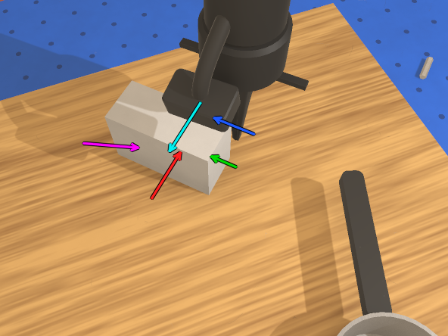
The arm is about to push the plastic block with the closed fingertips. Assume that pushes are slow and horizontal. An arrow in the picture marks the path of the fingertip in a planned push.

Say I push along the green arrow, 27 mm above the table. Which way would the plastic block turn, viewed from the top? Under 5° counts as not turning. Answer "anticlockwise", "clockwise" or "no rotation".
no rotation
